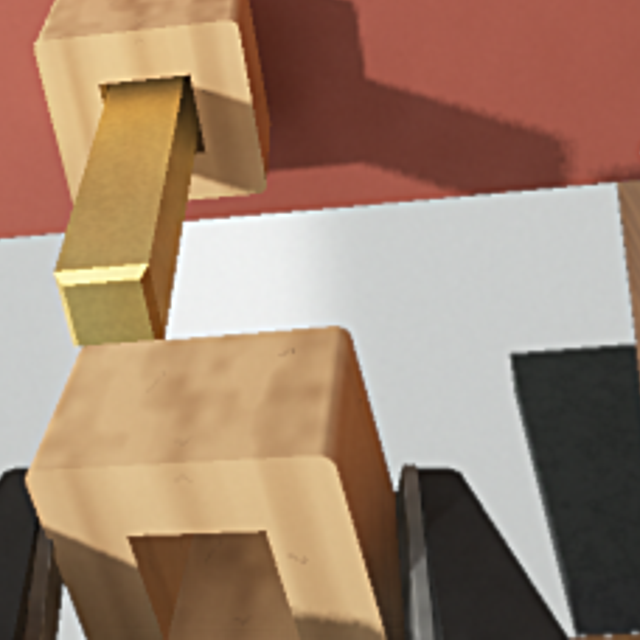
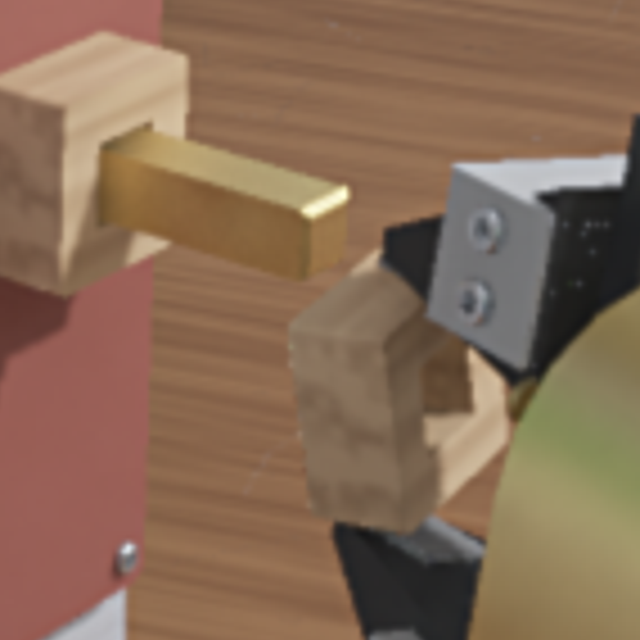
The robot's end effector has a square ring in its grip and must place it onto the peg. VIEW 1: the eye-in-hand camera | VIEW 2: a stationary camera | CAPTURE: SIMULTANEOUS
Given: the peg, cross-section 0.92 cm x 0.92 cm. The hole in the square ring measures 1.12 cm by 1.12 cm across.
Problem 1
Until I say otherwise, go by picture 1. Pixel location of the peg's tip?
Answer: (108, 313)
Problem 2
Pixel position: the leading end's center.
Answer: (244, 448)
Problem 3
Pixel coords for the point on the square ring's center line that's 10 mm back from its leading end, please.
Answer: (221, 555)
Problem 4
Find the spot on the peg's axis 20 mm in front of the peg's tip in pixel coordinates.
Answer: (62, 514)
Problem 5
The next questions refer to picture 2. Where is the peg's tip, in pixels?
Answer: (328, 237)
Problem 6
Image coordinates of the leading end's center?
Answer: (351, 376)
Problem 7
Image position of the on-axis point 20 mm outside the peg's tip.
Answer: (471, 280)
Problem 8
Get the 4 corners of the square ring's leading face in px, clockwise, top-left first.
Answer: (284, 324), (392, 235), (414, 424), (309, 520)
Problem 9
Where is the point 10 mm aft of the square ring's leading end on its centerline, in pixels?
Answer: (426, 388)
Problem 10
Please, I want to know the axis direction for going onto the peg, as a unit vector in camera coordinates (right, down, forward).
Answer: [-0.81, -0.20, 0.55]
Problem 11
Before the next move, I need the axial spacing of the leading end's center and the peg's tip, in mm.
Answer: 9 mm
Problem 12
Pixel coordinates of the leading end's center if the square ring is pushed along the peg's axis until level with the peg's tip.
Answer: (288, 355)
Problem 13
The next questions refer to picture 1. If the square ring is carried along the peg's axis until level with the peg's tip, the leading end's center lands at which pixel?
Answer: (250, 363)
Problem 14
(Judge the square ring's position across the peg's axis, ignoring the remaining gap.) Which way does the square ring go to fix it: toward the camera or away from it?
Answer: Toward the camera, 4 mm.
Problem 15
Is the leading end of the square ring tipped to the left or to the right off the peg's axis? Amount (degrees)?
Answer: Right, 7°
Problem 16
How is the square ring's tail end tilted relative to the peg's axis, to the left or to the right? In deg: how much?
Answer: Left, 7°
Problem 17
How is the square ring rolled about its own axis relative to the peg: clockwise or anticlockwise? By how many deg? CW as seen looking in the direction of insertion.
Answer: Anticlockwise, 6°
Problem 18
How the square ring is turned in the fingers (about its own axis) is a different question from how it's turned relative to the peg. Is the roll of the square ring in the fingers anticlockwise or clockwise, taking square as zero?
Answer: Anticlockwise
